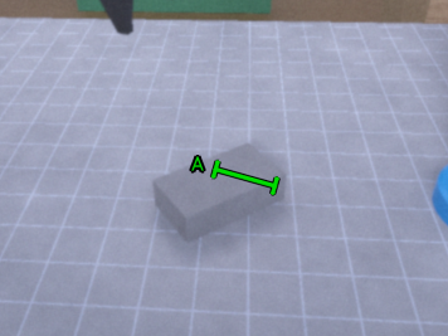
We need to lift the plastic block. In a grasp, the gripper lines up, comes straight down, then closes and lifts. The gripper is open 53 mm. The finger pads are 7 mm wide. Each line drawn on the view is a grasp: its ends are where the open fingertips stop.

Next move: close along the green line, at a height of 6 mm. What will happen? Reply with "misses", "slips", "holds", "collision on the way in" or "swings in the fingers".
collision on the way in
